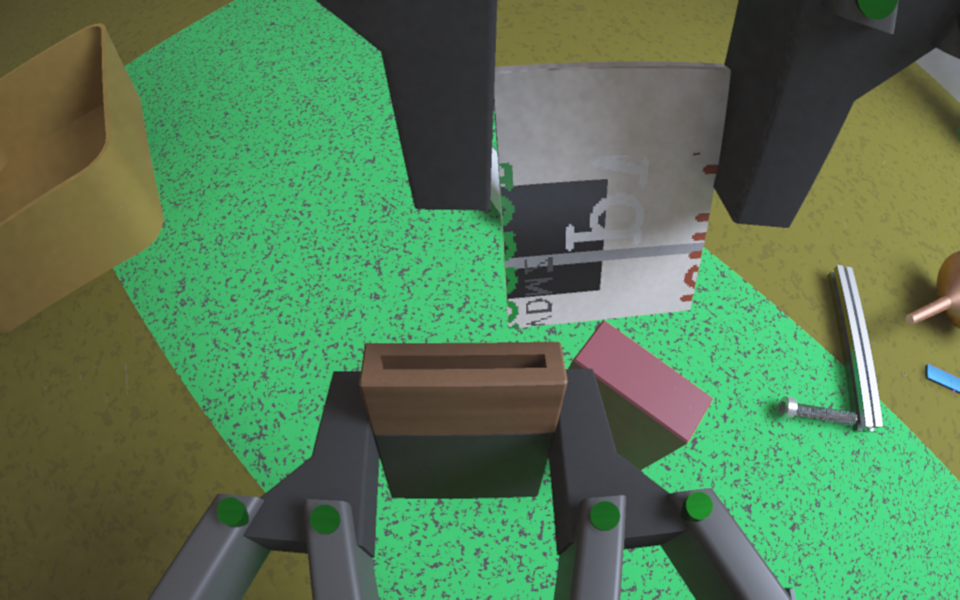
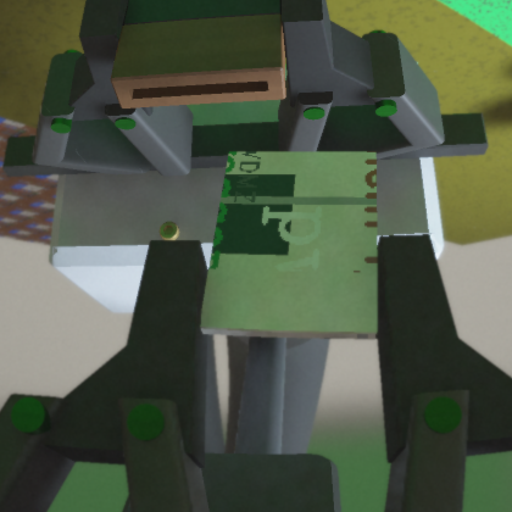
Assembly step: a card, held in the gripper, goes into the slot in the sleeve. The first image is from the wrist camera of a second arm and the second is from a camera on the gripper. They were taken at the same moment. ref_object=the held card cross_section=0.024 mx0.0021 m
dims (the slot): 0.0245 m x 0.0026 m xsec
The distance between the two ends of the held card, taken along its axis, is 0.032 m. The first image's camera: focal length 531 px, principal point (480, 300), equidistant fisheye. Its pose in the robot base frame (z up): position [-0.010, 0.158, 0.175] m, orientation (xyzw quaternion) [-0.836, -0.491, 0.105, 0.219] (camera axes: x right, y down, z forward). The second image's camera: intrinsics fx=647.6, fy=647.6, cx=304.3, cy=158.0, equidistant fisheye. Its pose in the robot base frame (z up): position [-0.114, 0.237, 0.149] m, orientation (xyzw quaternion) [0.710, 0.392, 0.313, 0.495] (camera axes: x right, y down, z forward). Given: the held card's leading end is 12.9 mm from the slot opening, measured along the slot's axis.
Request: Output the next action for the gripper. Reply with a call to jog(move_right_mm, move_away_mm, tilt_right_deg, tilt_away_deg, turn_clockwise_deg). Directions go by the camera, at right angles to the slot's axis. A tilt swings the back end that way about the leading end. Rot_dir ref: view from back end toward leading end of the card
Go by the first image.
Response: jog(-17.9, -0.3, 6, -4, 2)
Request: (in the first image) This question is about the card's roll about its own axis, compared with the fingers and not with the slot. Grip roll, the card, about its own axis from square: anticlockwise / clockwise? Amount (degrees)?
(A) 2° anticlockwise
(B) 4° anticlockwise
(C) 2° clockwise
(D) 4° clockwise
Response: B
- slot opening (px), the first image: (462, 362)
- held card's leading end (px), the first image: (600, 314)
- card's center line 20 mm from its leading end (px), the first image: (611, 173)
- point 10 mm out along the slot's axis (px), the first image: (462, 314)
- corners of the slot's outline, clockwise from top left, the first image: (380, 355), (545, 354), (546, 367), (379, 369)
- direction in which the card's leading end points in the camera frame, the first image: [0.07, 0.77, 0.64]
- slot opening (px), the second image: (197, 89)
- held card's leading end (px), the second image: (302, 155)
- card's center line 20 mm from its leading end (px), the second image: (293, 259)
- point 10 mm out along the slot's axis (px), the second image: (193, 135)
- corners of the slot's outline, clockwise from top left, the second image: (128, 89), (267, 80), (268, 90), (131, 99)
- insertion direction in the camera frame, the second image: [-0.03, -0.81, 0.58]
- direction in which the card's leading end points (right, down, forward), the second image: [0.06, -0.76, 0.65]
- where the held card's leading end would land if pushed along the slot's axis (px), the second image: (300, 95)
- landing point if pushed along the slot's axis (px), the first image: (584, 375)
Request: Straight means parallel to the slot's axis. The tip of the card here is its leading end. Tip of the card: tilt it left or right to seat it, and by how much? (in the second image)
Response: Left by 6°
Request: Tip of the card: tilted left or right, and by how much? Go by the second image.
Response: Right by 6°
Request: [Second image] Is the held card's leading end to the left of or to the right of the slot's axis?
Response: right
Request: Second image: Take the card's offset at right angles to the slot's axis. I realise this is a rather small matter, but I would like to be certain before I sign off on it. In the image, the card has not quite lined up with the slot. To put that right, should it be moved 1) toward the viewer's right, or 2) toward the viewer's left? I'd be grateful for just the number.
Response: 2
